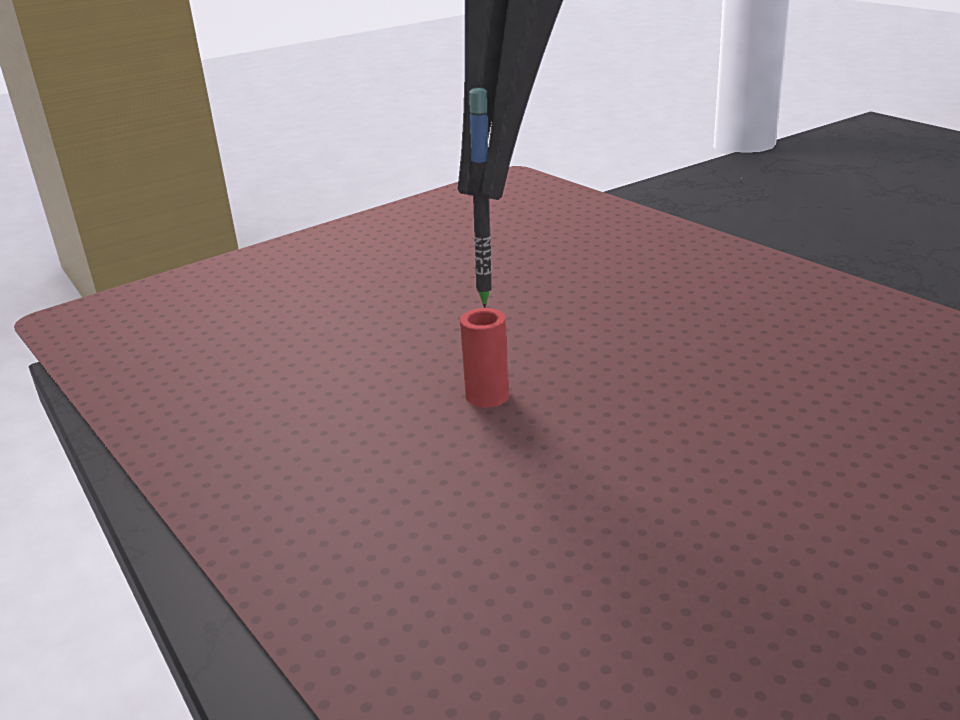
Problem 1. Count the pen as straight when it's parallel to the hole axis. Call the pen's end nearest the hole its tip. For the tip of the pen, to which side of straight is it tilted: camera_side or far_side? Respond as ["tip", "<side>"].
["tip", "camera_side"]

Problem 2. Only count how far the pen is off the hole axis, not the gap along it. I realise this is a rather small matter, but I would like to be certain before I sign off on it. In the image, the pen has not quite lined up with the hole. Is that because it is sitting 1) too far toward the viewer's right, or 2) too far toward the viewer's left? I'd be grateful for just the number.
1

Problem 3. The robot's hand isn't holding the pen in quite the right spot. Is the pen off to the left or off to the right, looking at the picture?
It's off to the right.

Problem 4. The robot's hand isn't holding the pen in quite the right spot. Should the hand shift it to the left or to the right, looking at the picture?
It should shift it to the left.
